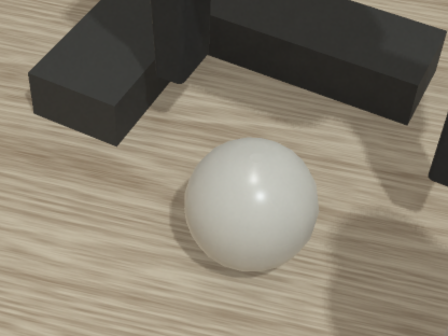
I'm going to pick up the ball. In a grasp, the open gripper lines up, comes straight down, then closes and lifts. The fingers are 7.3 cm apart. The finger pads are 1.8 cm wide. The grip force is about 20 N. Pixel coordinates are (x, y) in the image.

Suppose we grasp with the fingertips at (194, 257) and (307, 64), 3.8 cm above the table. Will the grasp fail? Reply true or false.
true
